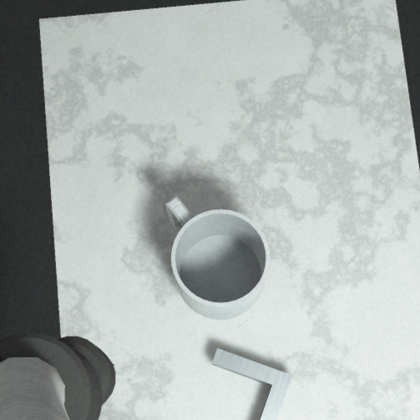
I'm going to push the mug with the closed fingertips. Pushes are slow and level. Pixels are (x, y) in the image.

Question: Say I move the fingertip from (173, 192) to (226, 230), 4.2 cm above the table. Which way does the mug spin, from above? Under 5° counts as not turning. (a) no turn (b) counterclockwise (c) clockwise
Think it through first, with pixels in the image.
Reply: In the image, it goes mostly right.
The center of mass is at (216, 263).
The push's line passes above the center of mass.
Pushing right, above the center of mass, turns it clockwise.
Answer: c
